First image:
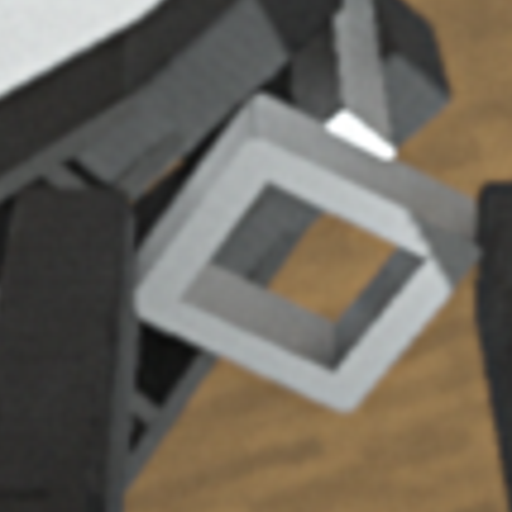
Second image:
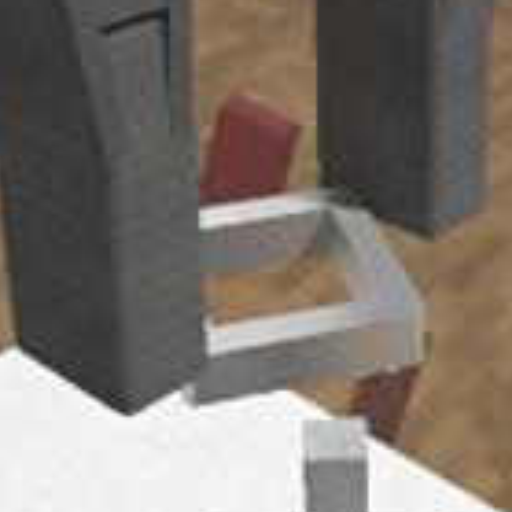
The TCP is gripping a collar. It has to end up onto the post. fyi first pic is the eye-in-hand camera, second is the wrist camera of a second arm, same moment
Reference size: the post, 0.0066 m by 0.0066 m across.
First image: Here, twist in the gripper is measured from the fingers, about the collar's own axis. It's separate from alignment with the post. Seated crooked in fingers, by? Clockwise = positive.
+31°
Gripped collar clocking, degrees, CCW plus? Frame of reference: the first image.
-31°
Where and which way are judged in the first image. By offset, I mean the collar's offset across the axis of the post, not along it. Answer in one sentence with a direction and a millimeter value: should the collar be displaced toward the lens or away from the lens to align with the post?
It should be displaced 4 mm away from the lens.
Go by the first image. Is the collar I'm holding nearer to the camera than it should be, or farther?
It's nearer than it should be.
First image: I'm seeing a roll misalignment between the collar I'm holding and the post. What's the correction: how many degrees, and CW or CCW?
15° CW
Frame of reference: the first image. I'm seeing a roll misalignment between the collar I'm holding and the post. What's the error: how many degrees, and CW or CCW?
15° CCW
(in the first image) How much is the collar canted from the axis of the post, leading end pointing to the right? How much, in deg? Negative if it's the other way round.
4
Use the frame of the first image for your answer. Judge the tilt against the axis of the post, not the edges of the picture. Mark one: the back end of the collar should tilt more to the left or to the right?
right
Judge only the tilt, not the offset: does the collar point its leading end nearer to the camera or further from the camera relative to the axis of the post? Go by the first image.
nearer
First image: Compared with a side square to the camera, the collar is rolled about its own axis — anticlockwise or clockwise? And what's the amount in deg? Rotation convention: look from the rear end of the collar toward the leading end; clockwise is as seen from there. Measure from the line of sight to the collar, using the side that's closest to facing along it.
28 degrees clockwise
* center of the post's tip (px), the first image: [344, 153]
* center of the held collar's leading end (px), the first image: [303, 230]
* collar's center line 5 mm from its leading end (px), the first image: [302, 272]
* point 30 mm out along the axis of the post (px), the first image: [367, 380]
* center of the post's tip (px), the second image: [334, 438]
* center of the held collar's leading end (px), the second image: [276, 313]
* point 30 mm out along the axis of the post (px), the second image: [330, 171]
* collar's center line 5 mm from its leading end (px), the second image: [274, 271]
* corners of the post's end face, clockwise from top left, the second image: [301, 419], [365, 418], [368, 458], [302, 459]
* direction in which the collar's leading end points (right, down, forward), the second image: [0.02, 0.89, 0.45]
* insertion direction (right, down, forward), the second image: [0.02, 0.93, 0.36]
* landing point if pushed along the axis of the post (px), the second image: [280, 445]
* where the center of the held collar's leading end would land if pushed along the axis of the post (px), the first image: [297, 126]
